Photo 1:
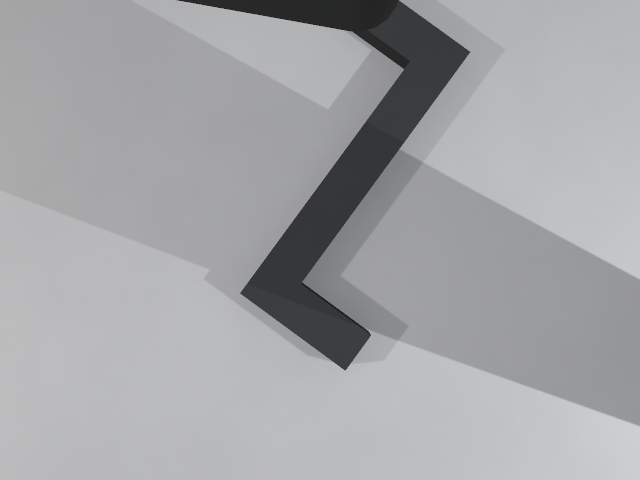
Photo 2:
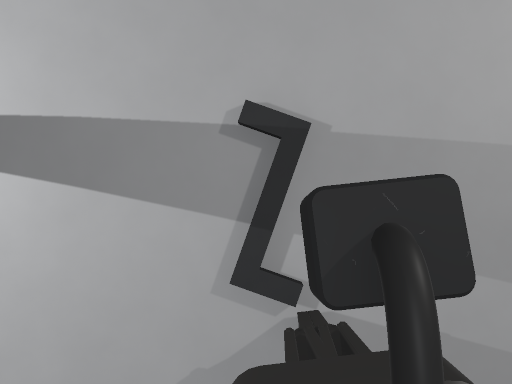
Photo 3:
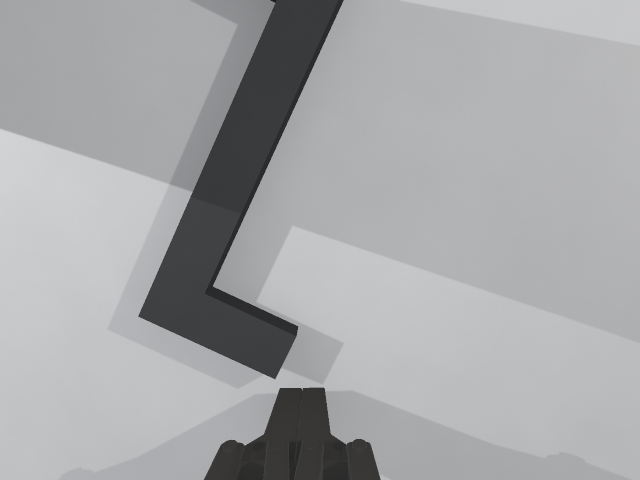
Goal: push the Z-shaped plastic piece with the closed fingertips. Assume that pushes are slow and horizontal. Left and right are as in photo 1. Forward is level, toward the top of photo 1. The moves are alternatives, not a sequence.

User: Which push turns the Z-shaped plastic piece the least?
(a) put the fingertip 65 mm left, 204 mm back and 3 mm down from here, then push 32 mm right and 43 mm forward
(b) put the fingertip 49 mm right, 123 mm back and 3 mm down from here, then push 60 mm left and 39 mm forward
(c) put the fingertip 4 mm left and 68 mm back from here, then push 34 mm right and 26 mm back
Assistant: (a)

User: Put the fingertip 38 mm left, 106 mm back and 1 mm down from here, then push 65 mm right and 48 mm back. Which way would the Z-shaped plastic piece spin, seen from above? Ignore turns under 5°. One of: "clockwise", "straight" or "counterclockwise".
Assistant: counterclockwise

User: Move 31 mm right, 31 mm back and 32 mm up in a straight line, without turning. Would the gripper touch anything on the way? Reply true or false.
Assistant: false

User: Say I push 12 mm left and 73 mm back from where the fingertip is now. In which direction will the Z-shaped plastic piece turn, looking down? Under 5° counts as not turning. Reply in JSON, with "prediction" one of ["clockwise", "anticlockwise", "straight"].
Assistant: {"prediction": "straight"}

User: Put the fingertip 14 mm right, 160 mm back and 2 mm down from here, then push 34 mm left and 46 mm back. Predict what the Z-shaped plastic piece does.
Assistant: It slides, and turns clockwise by about 10° (seen from above).

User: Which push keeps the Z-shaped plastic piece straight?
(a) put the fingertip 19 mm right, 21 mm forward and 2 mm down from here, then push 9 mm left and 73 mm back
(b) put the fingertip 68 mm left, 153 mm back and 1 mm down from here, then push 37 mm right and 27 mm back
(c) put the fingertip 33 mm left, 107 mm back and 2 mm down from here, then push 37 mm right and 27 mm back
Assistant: (a)

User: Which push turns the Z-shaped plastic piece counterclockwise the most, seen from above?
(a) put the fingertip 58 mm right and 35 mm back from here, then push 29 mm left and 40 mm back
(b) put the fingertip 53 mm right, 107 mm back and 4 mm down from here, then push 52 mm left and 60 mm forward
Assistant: (b)
